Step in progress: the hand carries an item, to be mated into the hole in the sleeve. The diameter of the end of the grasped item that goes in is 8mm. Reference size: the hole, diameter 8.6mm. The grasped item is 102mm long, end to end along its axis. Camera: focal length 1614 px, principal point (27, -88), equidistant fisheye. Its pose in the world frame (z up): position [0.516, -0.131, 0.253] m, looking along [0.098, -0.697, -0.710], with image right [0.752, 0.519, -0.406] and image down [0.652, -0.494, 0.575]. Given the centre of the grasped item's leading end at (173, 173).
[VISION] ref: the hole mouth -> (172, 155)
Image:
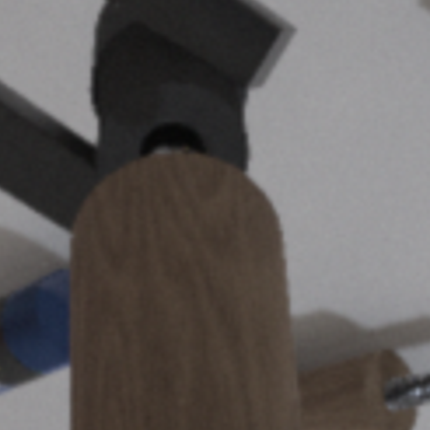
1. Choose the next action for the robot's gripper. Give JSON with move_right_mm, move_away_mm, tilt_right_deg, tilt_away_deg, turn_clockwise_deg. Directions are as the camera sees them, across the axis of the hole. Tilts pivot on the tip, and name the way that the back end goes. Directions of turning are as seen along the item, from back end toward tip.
{"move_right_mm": 0.1, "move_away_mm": 0.0, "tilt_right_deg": 0, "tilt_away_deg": 0, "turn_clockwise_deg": 0}

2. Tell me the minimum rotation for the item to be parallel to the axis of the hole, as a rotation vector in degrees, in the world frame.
[0, 0, 0]

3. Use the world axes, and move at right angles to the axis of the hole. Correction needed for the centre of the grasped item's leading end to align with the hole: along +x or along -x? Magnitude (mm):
0 mm

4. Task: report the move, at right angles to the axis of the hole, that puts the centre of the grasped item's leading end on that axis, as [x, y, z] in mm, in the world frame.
[0.1, 0.0, 0.0]

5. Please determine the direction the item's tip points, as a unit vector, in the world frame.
[0.00, -0.53, -0.85]
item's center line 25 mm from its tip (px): (177, 259)
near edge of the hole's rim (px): (171, 124)
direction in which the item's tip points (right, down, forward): [0.07, -0.22, 0.97]
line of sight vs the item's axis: 22.1 deg
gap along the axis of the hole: 6 mm
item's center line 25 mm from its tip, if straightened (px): (177, 259)
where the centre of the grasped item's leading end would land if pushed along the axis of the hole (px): (172, 155)
